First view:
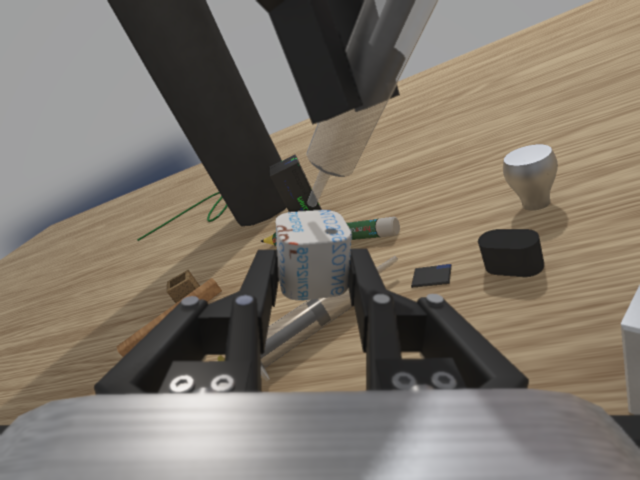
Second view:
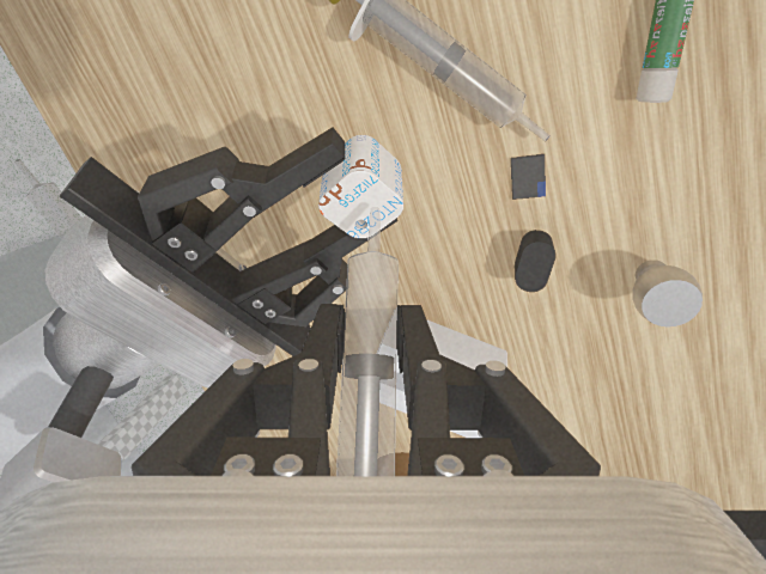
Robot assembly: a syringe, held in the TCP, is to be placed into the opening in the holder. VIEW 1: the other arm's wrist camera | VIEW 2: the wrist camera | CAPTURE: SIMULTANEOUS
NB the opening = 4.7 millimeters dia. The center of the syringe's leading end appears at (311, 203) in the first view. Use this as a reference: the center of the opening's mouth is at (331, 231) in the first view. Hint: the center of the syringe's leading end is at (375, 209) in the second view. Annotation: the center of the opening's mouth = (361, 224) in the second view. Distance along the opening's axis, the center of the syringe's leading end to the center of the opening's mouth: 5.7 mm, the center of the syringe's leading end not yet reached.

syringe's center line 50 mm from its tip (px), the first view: (369, 72)
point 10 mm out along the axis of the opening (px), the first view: (332, 204)
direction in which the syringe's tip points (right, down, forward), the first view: [-0.34, 0.68, 0.65]
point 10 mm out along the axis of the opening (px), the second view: (360, 243)
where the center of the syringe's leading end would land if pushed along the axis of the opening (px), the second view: (375, 198)
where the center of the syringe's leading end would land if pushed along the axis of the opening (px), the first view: (311, 217)

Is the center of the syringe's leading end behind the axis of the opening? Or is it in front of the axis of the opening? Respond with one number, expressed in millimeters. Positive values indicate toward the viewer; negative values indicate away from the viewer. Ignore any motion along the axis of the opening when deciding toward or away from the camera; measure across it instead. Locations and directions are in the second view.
12

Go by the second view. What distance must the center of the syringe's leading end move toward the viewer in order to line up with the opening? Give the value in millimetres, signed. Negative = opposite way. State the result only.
-12

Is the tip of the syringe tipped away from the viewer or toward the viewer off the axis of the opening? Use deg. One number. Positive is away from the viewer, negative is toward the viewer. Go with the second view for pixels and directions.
-24

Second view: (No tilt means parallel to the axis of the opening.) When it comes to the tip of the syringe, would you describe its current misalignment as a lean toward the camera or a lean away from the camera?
Toward

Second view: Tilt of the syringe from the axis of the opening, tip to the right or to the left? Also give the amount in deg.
right, 1°

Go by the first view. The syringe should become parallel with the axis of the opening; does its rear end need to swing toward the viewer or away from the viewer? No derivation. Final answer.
away

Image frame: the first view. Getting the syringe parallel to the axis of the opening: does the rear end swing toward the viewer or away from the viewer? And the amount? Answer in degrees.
away, 15°
